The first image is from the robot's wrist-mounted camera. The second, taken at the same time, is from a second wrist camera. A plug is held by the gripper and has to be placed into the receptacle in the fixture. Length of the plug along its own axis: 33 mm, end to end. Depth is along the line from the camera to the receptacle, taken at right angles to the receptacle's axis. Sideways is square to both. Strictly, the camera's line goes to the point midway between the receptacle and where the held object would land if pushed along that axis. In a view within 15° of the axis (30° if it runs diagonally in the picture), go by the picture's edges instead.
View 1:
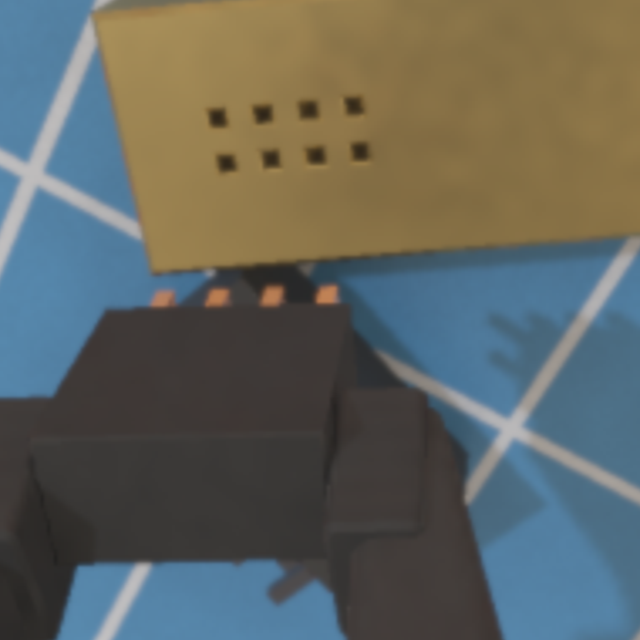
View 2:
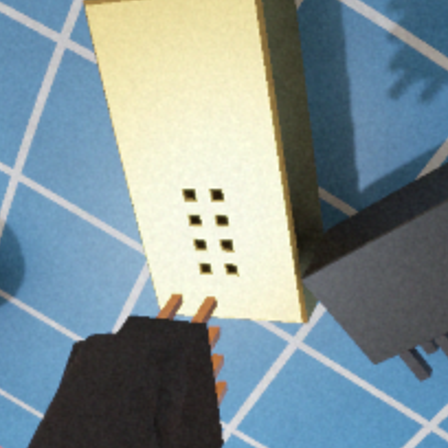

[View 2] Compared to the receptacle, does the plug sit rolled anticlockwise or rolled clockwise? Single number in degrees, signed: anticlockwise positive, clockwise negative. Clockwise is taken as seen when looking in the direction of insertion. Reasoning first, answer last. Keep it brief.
Across its leading end, its midline runs from (180, 340) to (222, 345)
Matched to the receptacle, that would run from (180, 341) to (222, 343)
So it's rolled about 4° clockwise
Answer: -4

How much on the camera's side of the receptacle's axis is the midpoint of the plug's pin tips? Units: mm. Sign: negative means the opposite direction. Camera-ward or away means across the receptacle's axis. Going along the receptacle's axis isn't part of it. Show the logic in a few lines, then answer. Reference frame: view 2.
View 2: leading end at (201, 342), receptacle at (210, 233)
View 1: leading end at (251, 321), receptacle at (288, 136)
Let g be the gap along the axis, d the offset away from view 2's camera, and s the offset to the right in view 2
s ≈ 8.1 mm
In view 2 it looks 13.9 mm out along the axis: 0.63 g + 0.78 d - 0.03 s = 13.9
In view 1 it looks 5.9 mm across the axis (right is positive): -1.0 d + 0.05 s = 5.9
Solving: g = 29.3 mm, d = -5.5 mm
Answer: 5.5

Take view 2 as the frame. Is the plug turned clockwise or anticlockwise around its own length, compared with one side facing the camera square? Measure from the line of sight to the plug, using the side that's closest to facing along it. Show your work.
Across its leading end, its midline runs from (180, 340) to (222, 345)
Square to the camera, that would run from (181, 331) to (220, 353)
So it's rolled about 30° anticlockwise
Answer: anticlockwise

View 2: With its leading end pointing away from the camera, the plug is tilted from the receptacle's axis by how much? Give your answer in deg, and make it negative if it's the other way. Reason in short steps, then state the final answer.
If it were straight, the plug would be seen about 45° from end-on
It's seen about 43° from end-on
Its rear end leans 45 - 43 = 2° nearer to the camera, so its leading end points further from the camera
Answer: 2
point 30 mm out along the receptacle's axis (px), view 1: (235, 223)
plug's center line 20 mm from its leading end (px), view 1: (215, 420)
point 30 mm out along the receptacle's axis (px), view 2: (139, 338)
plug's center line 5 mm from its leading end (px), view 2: (188, 363)
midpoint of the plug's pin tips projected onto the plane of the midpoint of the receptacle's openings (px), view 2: (264, 237)
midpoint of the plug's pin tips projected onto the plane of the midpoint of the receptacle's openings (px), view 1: (299, 222)

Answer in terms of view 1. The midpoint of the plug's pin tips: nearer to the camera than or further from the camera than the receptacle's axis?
further
